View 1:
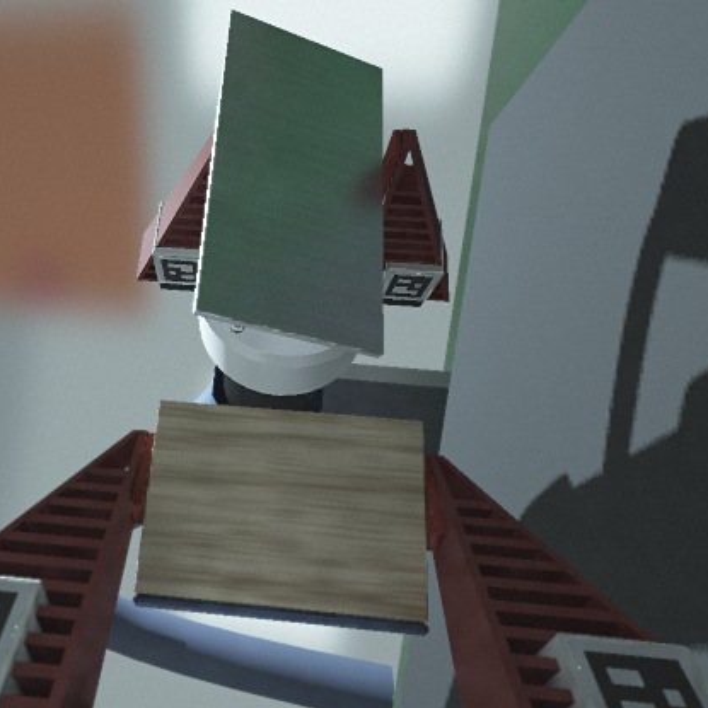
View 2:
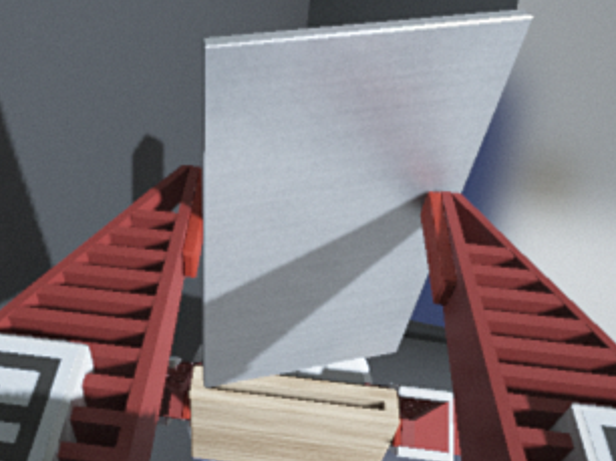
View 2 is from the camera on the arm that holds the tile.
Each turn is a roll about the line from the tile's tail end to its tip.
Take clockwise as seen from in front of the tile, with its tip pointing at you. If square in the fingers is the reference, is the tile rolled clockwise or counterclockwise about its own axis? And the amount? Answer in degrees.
Clockwise, 18 degrees
